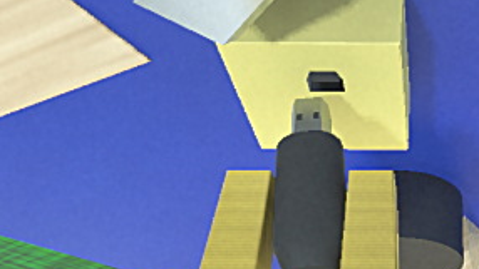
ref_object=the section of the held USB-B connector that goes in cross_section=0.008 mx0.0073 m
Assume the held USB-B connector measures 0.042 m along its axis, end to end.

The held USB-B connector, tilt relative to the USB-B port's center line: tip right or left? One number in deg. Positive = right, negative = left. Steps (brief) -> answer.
Tip at (310, 108)
30 mm back along its center line: (311, 221)
If it were straight, that would be at (294, 231)
The difference has a component of 15.7 px right
At about 5.23 px/mm, that's 15.7 / 5.23 = 3.0 mm
Its rear end leans asin(3.0 / 30) = 6° that way, so its tip points left
Answer: -6
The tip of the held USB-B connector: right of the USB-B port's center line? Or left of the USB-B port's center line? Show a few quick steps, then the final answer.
Tip at (310, 108), USB-B port at (325, 81)
Gap along the axis ≈ 7.2 mm
Pushed straight in, it lands at (314, 83)
Its miss has a component of 10.7 px left
Scale that way ≈ 4.48 px/mm
Offset = 10.7 / 4.48 = 2.4 mm
Answer: left
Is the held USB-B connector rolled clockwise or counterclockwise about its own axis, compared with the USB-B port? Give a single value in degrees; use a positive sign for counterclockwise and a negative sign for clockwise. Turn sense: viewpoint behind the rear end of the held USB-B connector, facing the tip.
1
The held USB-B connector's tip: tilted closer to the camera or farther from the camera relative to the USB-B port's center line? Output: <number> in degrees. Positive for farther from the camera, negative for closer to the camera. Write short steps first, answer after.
Tip at (310, 108)
30 mm back along its center line: (311, 221)
If it were straight, that would be at (294, 231)
The difference has a component of 9.3 px closer to the camera
At about 2.15 px/mm, that's 9.3 / 2.15 = 4.3 mm
Its rear end leans asin(4.3 / 30) = 8° that way, so its tip points farther from the camera
Answer: 8
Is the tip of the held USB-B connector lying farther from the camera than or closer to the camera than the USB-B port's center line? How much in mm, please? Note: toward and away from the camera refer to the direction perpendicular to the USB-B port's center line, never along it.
farther, 1.1 mm
